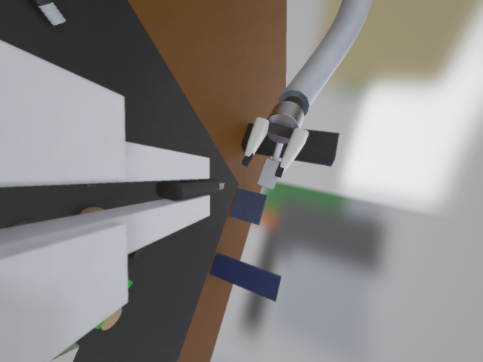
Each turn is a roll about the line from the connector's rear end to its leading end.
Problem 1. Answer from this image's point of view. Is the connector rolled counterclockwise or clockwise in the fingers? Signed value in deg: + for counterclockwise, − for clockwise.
-11
